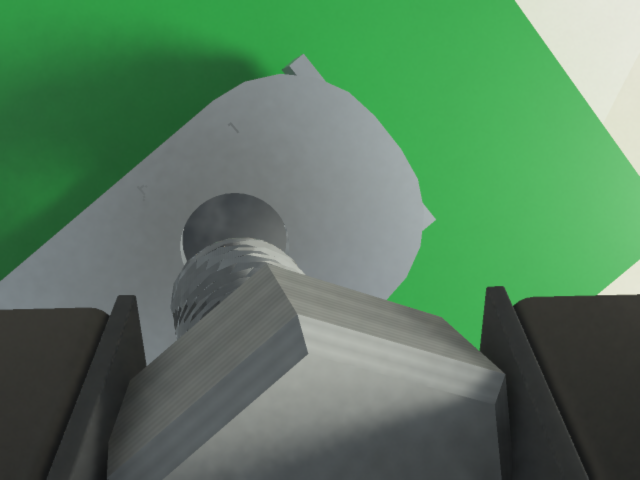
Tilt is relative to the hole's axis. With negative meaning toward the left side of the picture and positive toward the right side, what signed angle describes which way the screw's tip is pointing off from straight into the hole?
-6.6°
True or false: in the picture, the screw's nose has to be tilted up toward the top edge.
False
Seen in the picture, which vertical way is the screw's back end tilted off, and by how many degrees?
Down, 4.3°
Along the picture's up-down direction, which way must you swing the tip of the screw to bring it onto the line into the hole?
Downward
